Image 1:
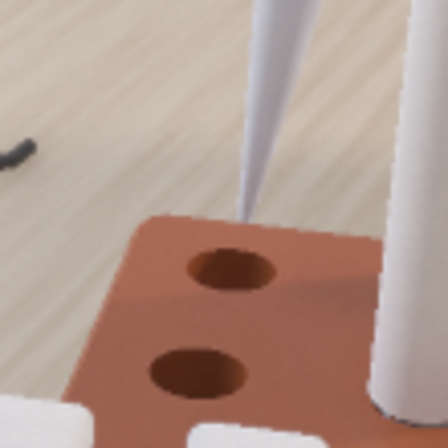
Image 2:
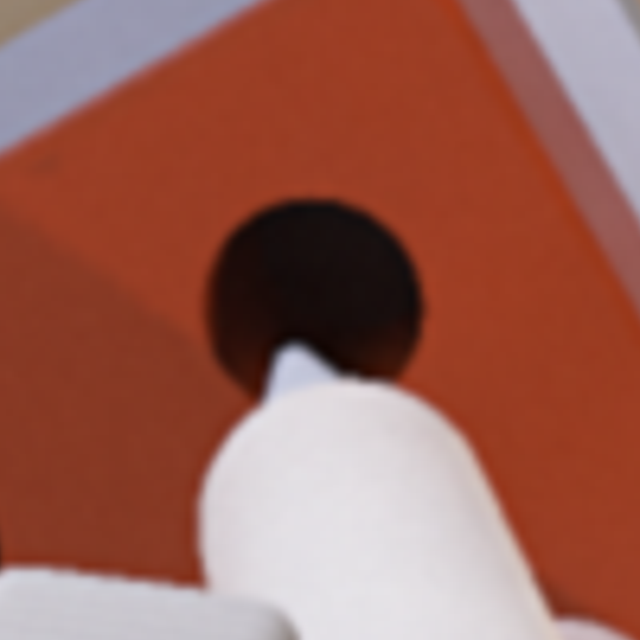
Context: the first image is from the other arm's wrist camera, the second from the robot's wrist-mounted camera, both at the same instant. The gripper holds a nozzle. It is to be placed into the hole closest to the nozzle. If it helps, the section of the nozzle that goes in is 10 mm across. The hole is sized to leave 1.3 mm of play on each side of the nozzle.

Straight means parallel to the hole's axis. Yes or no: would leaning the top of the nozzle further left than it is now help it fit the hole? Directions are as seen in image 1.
yes
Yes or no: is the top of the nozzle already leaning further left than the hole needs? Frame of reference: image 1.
no
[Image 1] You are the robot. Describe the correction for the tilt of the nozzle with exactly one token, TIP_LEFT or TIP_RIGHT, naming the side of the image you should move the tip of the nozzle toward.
TIP_RIGHT
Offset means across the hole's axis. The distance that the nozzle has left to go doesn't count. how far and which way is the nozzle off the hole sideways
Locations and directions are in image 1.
1.4 mm right
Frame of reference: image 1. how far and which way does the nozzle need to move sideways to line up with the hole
1.4 mm left
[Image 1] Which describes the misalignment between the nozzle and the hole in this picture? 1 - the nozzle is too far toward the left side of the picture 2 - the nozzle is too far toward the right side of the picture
2
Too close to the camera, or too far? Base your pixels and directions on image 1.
Too close.
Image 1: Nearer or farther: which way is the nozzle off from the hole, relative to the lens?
Nearer
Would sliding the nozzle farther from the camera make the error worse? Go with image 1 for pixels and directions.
No
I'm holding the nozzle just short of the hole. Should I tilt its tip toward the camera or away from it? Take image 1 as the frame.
Away from the camera.
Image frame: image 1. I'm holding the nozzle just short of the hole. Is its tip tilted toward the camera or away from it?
Toward the camera.
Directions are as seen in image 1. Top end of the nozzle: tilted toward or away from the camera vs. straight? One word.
away
